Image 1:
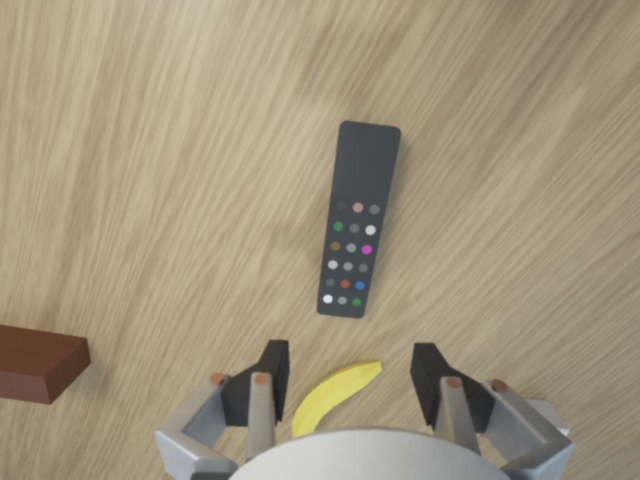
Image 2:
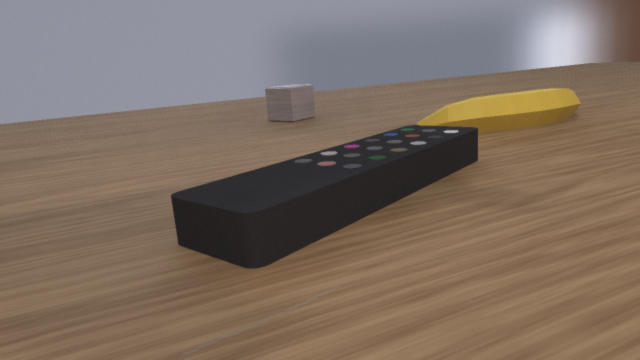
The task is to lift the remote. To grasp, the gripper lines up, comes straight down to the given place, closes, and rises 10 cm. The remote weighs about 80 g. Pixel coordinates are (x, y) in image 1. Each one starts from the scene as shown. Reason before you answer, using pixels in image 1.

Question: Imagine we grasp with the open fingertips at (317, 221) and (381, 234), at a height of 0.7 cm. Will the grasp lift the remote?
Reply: Way in: clear.
The fingers overlap it by 1.0 cm from their tips.
Width at the pads: 4.1 cm
Once gripped, the pads press on it head-on.
Weight: about 80 g
Center of mass: (352, 229), 0.1 cm horizontally from the middle of where it's gripped
The pads can hold that.
Answer: Yes

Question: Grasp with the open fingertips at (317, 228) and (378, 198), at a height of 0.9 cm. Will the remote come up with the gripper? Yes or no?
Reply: Way in: a finger hits the remote at (384, 210).
Answer: No

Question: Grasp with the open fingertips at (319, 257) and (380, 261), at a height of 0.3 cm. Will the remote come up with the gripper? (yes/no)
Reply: Way in: clear.
The fingers overlap it by 1.4 cm from their tips.
Width at the pads: 4.0 cm
Once gripped, the pads press on it head-on.
Weight: about 80 g
Center of mass: (352, 229), 2.9 cm horizontally from the middle of where it's gripped
The pads can hold that.
Answer: yes

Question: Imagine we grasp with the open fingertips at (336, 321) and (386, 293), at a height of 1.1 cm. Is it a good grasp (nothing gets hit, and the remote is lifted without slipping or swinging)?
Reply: Way in: clear.
The fingers overlap it by 0.6 cm from their tips.
They meet a corner or a slope.
That's too steep for friction to hold.
Answer: No.

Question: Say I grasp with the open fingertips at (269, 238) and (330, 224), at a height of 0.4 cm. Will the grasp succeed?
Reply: Way in: a finger hits the remote at (333, 238).
Answer: No

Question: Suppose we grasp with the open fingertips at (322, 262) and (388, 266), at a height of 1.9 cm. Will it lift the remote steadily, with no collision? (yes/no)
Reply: Way in: clear.
Between the pads: nothing. They close 0.3 cm short of it.
Answer: no
